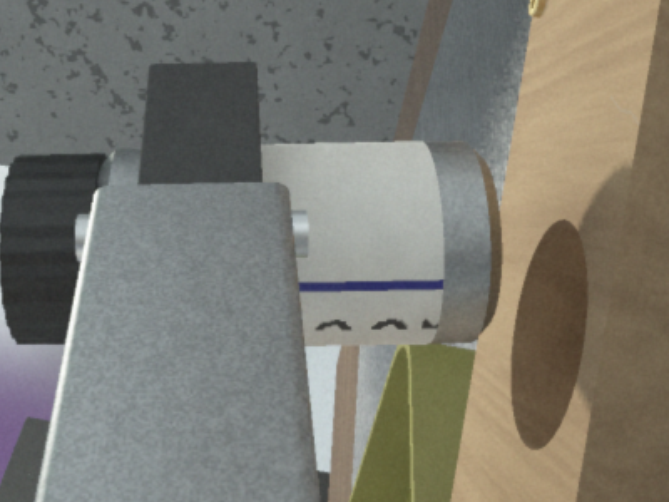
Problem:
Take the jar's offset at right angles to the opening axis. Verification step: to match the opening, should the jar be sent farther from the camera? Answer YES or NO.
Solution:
YES

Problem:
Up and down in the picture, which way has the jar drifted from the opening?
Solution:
Up

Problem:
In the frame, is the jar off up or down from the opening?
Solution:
up

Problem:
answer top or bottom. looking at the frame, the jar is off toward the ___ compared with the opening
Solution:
top

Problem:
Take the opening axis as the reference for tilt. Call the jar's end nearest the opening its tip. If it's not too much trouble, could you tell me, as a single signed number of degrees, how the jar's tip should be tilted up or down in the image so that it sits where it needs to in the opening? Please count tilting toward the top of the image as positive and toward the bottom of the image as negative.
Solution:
-11°
